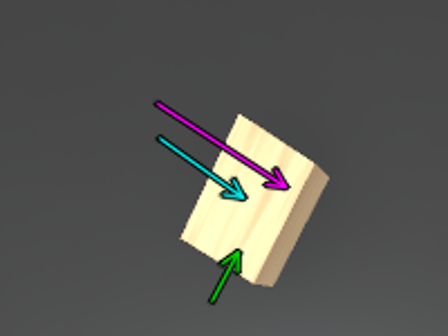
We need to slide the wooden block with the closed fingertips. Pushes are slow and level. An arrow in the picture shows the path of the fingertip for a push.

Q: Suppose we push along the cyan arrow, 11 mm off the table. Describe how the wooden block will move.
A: It slides along with almost no turn.
